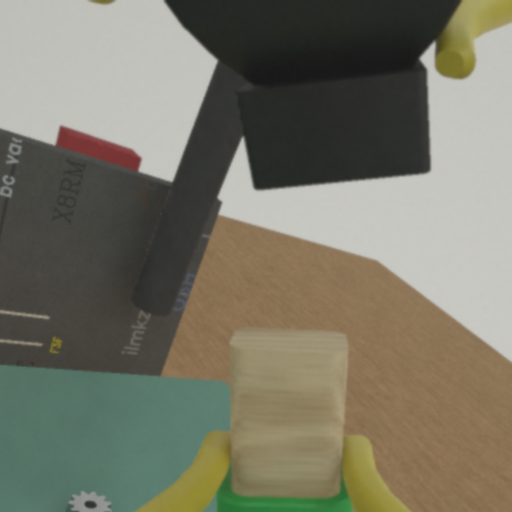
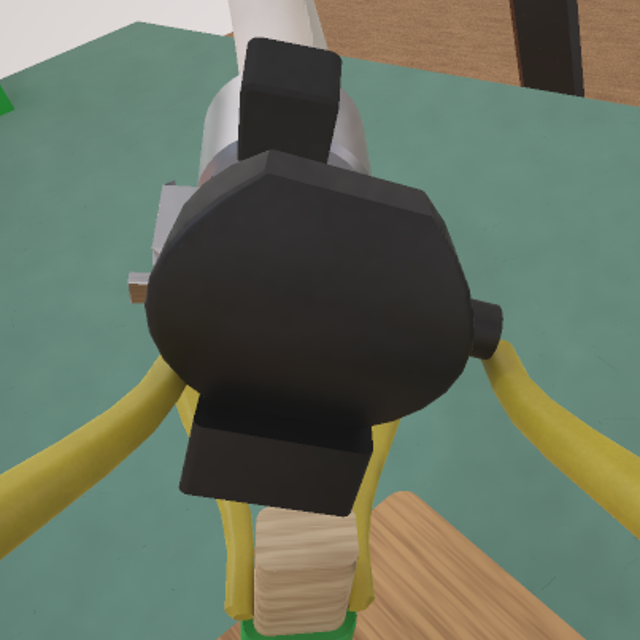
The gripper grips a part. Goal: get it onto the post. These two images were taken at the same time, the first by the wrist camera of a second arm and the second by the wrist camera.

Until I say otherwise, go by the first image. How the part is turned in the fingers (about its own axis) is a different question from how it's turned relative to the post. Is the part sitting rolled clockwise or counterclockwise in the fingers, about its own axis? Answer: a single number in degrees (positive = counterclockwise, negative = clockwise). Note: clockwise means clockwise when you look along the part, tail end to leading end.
2
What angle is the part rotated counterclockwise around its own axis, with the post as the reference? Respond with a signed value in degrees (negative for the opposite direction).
-5
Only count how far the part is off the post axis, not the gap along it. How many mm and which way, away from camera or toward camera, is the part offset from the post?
3.3 mm away from the camera.
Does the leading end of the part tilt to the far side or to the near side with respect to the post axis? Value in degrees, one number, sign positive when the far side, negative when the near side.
11
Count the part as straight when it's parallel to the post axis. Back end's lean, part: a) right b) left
b
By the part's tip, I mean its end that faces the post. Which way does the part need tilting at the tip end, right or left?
Left
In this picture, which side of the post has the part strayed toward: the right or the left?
It has strayed toward the right.
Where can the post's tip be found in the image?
[290, 339]
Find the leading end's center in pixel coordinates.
[344, 166]
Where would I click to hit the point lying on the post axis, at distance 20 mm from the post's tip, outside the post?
[292, 240]
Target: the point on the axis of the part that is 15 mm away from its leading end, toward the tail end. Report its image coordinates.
[334, 80]
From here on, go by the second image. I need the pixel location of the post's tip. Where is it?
[307, 535]
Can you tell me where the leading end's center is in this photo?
[271, 460]
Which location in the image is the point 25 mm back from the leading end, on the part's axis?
[299, 359]
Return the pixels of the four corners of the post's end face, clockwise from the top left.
[256, 506], [354, 502], [360, 566], [255, 572]
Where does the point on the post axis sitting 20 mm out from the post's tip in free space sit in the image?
[313, 486]
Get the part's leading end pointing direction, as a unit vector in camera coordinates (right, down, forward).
[-0.31, 0.84, 0.44]
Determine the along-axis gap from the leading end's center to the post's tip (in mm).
34.2 mm
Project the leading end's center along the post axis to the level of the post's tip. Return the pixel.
[266, 550]
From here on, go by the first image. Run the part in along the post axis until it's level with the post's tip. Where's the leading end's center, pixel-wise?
[335, 337]
